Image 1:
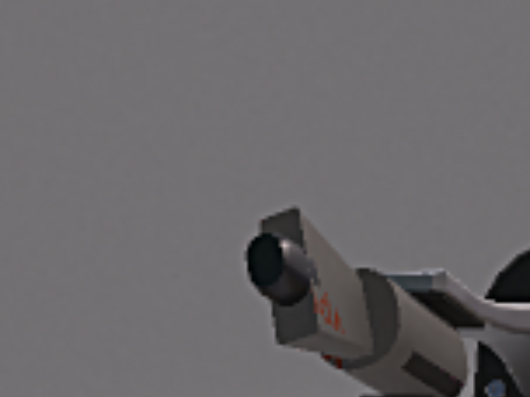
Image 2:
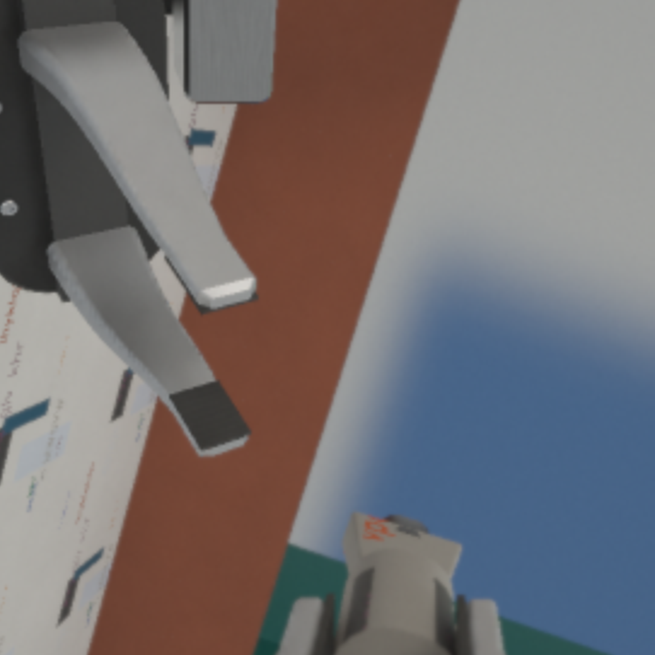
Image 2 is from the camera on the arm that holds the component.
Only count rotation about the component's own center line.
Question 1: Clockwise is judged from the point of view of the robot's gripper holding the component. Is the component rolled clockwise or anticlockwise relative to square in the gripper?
Clockwise
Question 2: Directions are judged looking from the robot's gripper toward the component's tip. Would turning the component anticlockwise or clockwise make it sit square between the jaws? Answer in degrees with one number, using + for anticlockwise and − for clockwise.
17
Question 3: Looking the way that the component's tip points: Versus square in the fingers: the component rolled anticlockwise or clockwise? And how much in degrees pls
Clockwise, 17°
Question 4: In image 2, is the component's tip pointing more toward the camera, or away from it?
Away
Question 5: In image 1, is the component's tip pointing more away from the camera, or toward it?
Toward
